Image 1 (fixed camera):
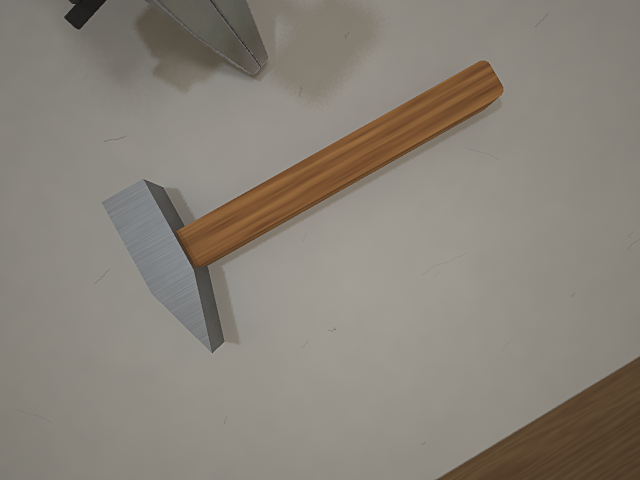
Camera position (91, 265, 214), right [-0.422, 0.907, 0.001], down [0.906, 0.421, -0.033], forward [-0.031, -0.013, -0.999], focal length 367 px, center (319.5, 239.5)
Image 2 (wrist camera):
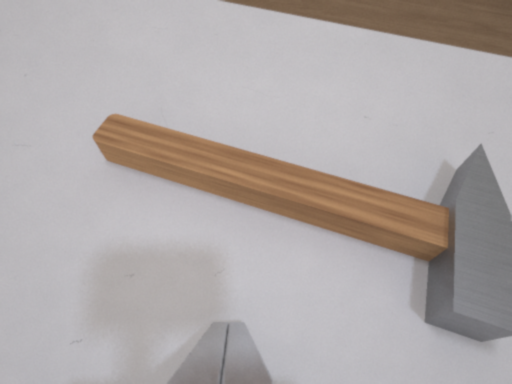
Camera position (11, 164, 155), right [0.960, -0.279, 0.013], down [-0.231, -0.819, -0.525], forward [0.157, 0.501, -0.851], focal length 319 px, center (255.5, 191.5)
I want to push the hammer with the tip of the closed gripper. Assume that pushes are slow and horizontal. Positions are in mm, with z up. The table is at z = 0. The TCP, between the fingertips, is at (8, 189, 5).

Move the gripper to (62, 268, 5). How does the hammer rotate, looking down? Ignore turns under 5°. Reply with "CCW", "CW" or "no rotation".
CW

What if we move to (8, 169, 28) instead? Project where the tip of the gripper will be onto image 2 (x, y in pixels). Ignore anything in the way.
(238, 375)

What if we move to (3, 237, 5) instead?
(196, 232)

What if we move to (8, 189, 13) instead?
(227, 324)

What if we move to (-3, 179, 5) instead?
(208, 359)

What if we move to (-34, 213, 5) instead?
(126, 299)
